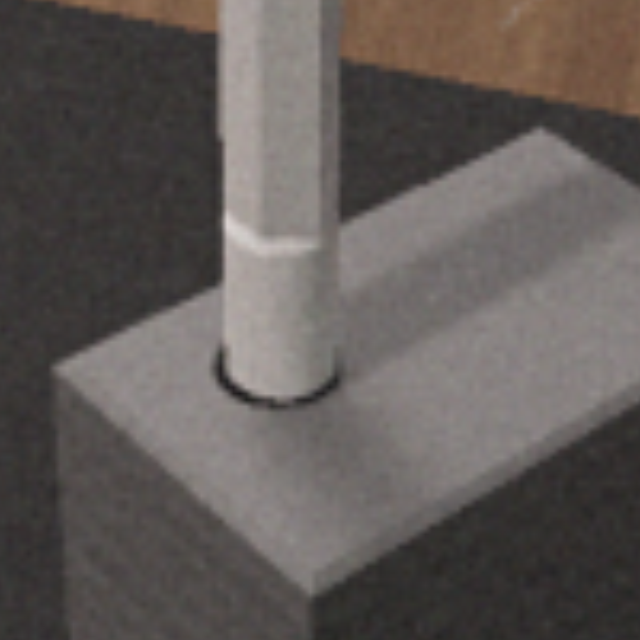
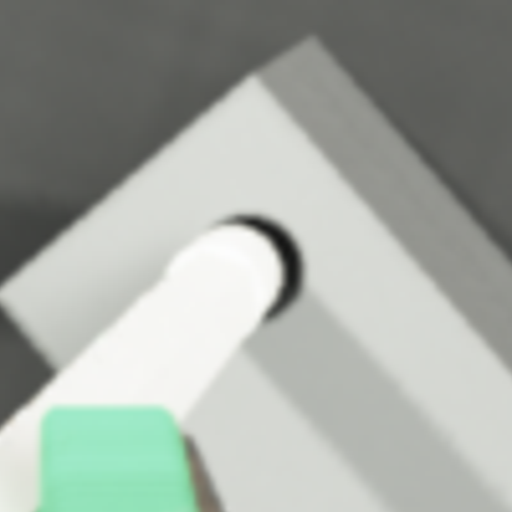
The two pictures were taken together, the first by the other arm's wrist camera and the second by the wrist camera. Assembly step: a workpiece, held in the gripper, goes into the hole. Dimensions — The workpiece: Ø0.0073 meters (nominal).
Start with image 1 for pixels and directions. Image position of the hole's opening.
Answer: [278, 363]

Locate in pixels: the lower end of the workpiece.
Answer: [281, 373]

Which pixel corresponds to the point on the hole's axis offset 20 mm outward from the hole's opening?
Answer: [277, 110]

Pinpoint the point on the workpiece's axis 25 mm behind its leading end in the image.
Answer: [281, 52]

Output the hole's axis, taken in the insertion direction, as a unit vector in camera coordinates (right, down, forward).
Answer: [-0.01, 0.86, 0.51]

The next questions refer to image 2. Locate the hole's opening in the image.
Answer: [249, 269]

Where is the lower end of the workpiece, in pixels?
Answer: [233, 272]

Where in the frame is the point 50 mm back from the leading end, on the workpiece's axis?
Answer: [136, 380]

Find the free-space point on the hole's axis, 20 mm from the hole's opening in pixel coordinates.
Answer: [222, 306]

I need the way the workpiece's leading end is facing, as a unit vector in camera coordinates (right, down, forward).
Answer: [0.23, -0.02, 0.97]

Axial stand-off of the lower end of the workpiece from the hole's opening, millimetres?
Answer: 0 mm

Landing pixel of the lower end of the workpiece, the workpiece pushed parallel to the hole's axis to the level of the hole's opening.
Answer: [233, 272]

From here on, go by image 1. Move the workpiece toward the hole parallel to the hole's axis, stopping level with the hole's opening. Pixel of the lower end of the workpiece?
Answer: [281, 375]

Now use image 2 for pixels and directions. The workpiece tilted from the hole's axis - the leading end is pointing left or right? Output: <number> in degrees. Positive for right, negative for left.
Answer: +1

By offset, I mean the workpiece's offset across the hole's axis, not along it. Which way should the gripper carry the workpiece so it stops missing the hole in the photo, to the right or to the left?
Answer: It should carry it to the right.

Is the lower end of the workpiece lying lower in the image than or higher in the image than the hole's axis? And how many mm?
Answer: 0 mm
